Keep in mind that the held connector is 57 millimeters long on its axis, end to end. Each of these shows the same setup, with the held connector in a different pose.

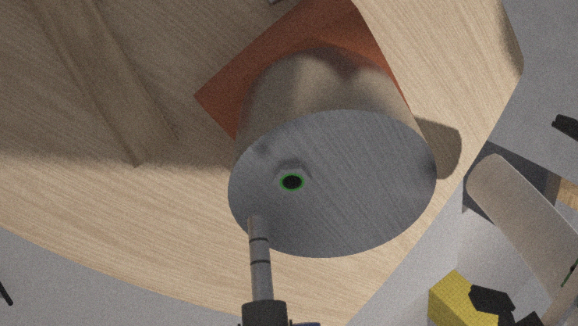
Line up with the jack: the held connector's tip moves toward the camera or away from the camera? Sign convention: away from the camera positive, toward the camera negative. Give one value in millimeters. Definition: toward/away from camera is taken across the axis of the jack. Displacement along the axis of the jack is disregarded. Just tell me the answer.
-1.8
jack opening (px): (291, 182)

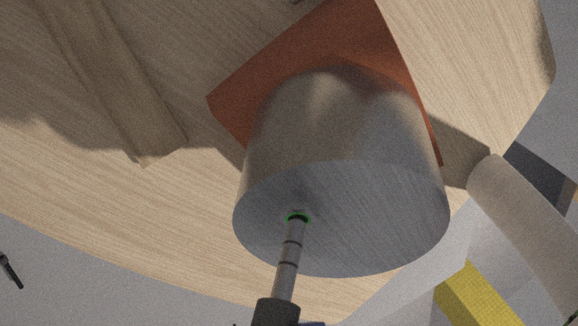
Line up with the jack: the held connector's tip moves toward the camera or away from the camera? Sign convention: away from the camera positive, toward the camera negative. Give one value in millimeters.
1.9
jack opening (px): (297, 219)

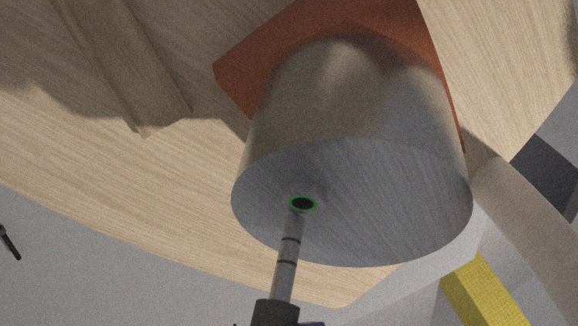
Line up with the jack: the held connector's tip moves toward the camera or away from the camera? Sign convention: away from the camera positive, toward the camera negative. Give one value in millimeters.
-8.5
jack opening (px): (302, 203)

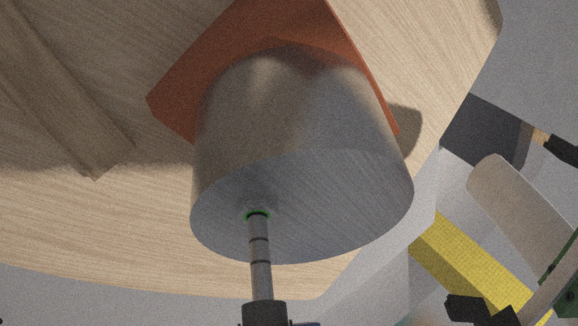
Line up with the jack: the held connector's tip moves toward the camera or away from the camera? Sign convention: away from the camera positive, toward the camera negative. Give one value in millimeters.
0.0
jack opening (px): (256, 216)
